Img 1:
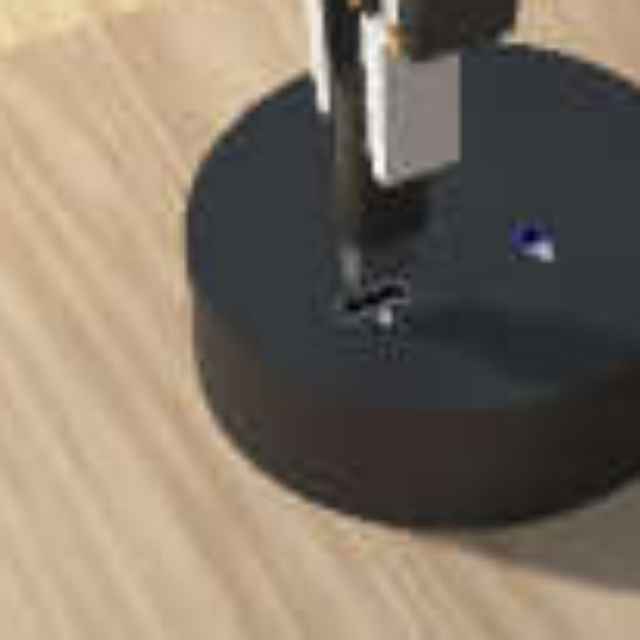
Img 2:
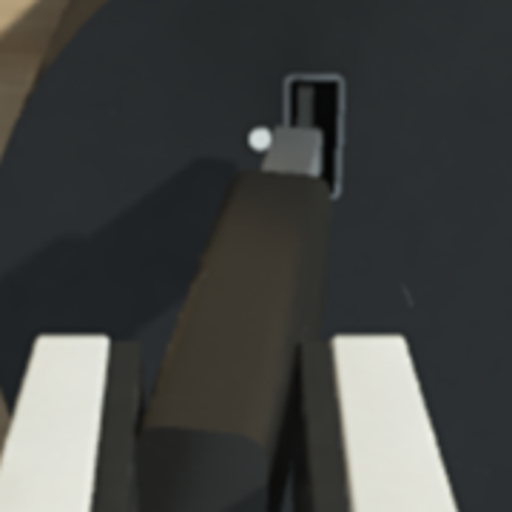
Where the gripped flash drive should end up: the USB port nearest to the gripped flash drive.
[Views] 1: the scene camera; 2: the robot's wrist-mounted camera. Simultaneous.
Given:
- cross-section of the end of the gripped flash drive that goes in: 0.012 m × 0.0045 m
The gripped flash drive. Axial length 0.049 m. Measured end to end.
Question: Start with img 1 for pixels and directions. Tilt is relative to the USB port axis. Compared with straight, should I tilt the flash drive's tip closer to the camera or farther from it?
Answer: Closer to the camera.
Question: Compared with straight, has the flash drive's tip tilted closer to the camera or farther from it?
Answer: Farther from the camera.
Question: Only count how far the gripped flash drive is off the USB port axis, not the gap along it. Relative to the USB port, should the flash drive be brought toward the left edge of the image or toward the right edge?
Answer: It should be brought toward the left edge.
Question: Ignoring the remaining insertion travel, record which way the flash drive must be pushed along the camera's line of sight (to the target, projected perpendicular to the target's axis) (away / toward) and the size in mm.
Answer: Away, 1 mm
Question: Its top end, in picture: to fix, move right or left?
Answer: left
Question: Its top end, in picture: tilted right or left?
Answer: right
